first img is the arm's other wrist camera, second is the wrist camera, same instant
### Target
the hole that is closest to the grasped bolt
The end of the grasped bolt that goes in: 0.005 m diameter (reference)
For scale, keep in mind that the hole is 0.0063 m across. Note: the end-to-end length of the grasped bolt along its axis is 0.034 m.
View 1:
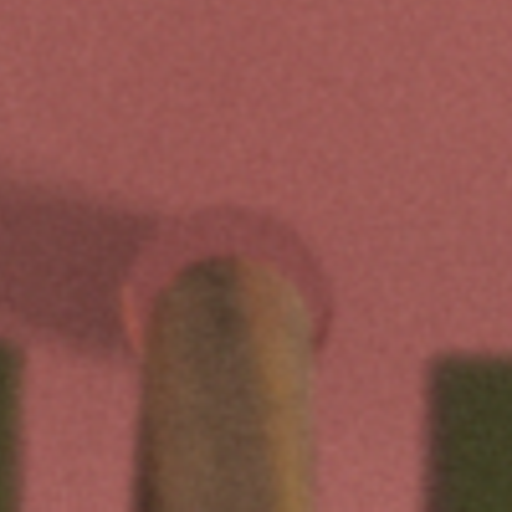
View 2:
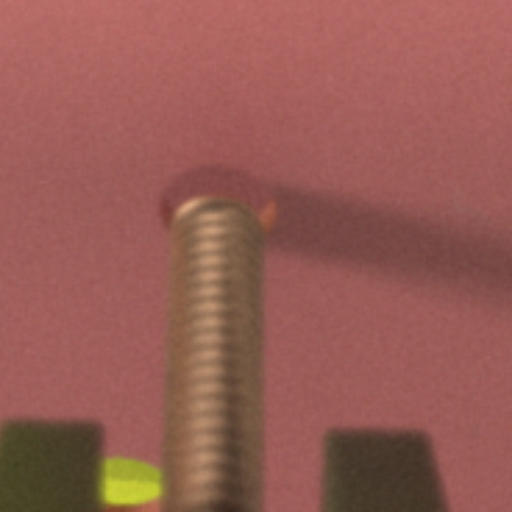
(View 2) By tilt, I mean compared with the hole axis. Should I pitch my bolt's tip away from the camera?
Yes.
